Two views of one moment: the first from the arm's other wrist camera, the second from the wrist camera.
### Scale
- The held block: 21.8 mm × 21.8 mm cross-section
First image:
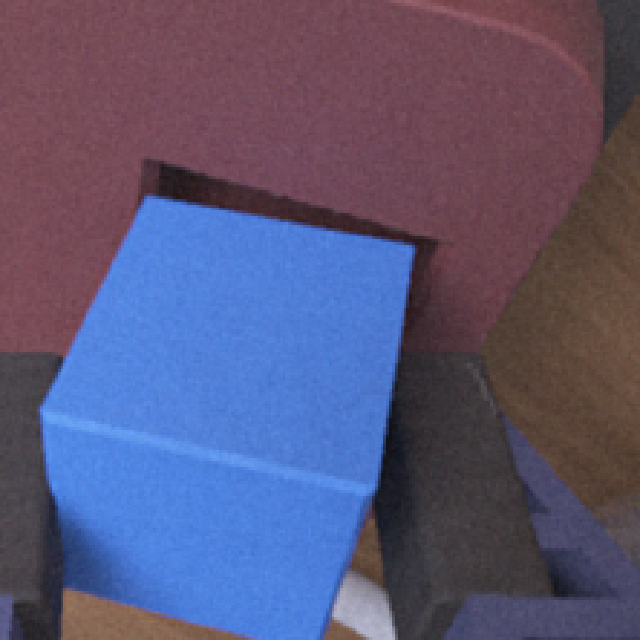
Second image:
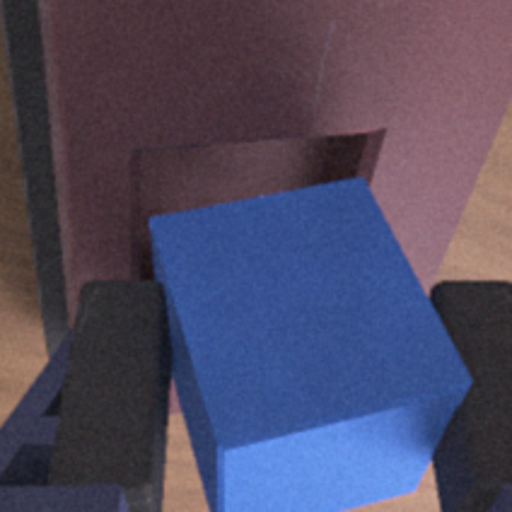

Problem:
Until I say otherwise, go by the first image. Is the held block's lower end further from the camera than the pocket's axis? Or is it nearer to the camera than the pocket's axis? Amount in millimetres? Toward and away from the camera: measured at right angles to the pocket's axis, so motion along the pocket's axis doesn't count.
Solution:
Nearer, 1 mm
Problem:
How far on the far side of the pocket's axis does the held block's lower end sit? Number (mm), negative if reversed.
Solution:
-1
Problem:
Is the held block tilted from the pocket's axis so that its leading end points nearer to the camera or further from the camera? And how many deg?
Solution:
Further, 5°
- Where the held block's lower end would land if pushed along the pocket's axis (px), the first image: (269, 299)
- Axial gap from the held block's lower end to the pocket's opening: 2 mm
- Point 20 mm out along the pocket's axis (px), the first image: (210, 483)
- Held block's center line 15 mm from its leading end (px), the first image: (225, 440)
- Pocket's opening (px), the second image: (249, 240)
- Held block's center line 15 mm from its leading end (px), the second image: (296, 378)
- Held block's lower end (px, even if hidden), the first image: (263, 318)
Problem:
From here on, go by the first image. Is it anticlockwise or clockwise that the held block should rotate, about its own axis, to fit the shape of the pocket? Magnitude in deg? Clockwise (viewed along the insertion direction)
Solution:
Clockwise, 7°
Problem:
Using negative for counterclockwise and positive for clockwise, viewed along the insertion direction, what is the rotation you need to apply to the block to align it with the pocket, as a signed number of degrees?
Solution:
+7°
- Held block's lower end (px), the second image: (253, 265)
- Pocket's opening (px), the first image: (264, 309)
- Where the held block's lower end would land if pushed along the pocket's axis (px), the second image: (246, 250)
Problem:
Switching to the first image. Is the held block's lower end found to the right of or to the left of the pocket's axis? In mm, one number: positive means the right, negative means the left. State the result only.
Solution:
0
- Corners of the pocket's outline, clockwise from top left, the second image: (142, 159), (373, 138), (328, 301), (140, 329)
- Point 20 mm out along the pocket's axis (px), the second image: (311, 381)
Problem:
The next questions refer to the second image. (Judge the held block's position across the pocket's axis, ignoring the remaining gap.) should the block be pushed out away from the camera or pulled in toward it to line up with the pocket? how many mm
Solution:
pulled in toward the camera, 1 mm
